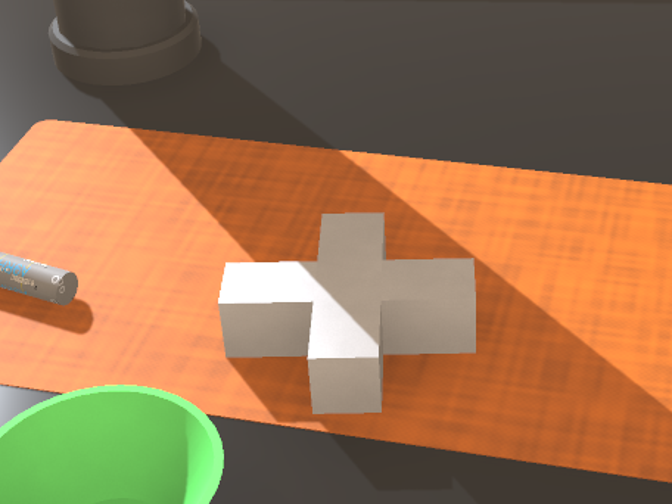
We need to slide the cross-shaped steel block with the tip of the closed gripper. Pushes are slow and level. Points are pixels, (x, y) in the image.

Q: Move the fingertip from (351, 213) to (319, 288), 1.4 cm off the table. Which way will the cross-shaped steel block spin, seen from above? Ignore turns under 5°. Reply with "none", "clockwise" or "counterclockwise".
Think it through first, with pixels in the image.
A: In the image, it goes mostly down.
The center of mass is at (350, 307).
The push's line passes left of the center of mass.
Pushing down, left of the center of mass, turns it counterclockwise.
Answer: counterclockwise
